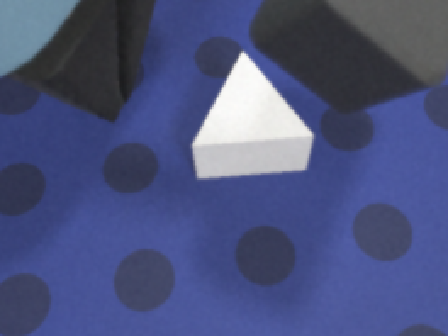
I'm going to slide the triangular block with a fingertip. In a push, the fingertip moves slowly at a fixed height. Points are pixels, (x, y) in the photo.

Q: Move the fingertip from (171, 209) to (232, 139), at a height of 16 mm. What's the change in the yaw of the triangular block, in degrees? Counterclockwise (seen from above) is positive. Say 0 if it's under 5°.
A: -30
